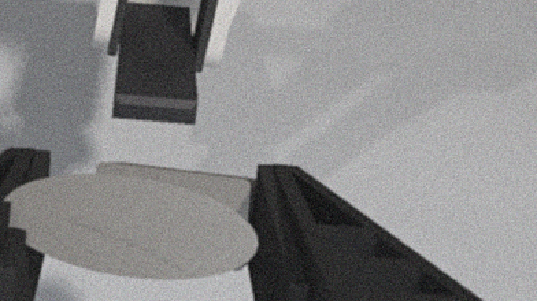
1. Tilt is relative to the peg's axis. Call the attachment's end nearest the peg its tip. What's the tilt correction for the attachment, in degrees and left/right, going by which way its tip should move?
11.6° left
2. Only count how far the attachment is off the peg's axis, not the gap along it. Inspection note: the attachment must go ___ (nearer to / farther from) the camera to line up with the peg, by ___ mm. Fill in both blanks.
Nearer to, 3 mm
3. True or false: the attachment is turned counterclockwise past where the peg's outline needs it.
True
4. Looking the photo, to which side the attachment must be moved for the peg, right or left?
Left
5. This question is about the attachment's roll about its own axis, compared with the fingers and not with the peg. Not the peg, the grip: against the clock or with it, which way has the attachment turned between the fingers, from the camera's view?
with
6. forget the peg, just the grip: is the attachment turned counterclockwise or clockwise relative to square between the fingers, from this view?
clockwise
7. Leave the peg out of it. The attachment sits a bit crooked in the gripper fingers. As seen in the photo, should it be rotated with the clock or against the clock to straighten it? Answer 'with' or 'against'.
against
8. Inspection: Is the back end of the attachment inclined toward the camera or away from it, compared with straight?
The back end is inclined 35.4° toward the camera.
